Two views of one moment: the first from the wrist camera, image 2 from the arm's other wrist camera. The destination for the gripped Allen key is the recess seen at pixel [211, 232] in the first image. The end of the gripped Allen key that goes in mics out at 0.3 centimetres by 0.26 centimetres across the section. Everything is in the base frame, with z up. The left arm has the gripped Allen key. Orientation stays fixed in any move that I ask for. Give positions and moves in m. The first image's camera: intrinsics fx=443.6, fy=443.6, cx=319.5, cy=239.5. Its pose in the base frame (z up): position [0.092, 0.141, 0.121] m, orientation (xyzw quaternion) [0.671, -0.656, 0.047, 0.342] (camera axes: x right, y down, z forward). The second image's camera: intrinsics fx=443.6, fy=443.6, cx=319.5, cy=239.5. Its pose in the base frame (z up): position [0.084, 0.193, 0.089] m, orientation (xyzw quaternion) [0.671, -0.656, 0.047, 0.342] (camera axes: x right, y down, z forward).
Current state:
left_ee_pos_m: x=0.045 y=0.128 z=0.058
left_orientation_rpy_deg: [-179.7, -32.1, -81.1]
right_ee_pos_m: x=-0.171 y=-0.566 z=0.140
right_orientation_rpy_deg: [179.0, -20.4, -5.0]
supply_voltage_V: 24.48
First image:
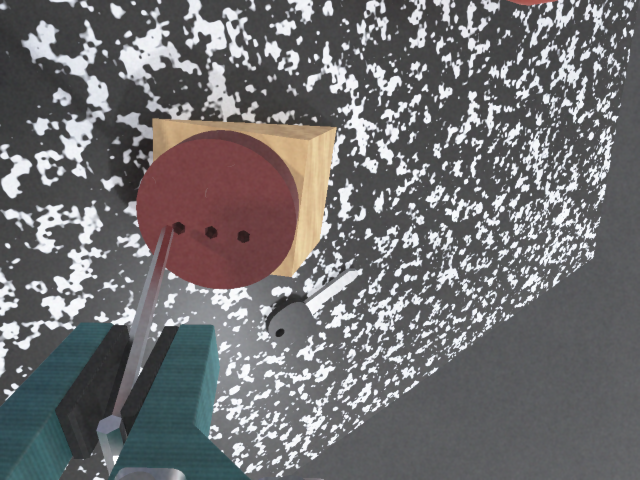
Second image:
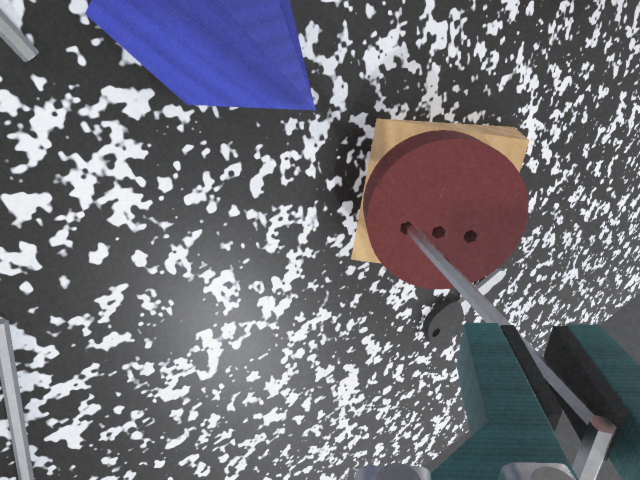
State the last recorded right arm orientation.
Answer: [179.0, -20.4, -5.0]

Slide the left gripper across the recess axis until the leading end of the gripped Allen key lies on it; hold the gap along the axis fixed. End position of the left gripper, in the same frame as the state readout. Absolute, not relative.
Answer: x=0.043 y=0.120 z=0.063
